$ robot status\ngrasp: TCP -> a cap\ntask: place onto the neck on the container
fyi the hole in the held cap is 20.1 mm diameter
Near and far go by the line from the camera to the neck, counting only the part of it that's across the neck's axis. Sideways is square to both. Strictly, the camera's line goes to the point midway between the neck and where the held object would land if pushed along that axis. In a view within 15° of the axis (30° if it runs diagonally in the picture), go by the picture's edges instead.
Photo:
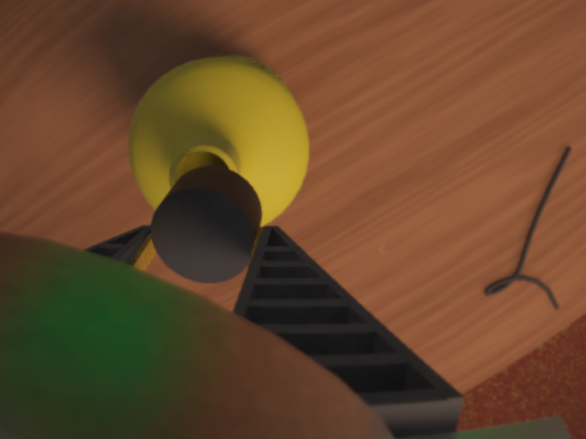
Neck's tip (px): [203, 179]
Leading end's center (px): [214, 210]
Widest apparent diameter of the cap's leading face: 95 px
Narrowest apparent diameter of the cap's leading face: 84 px
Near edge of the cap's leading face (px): [231, 169]
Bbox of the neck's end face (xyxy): [168, 144, 238, 212]
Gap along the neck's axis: 17 mm
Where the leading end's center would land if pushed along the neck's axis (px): [221, 189]
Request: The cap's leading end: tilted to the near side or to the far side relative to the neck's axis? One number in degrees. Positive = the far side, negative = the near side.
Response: -8
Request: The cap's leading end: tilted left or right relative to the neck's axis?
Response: Right
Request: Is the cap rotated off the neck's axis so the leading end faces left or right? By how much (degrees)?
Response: Right, 3°
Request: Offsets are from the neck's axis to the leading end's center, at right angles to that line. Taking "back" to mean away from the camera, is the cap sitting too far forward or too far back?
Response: too far back
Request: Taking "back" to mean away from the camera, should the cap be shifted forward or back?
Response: forward
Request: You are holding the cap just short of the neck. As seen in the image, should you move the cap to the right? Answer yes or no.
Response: No
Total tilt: 8°
